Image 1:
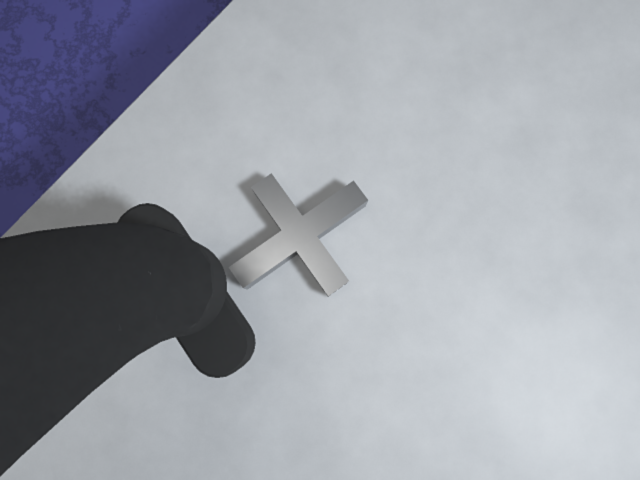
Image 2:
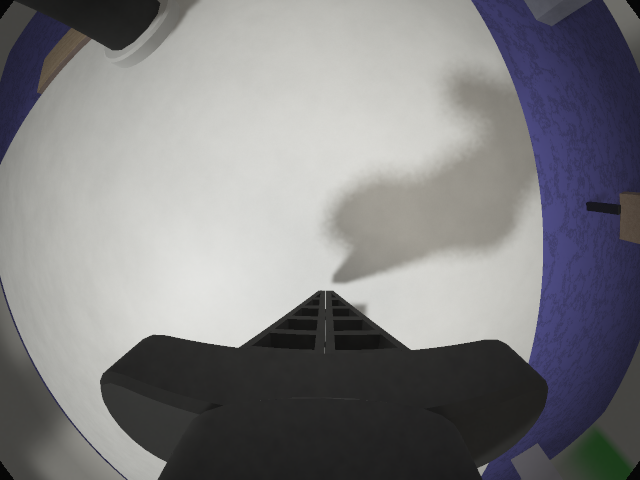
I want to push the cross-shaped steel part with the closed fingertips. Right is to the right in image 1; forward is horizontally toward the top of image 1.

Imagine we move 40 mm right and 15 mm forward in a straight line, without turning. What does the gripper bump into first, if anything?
The cross-shaped steel part
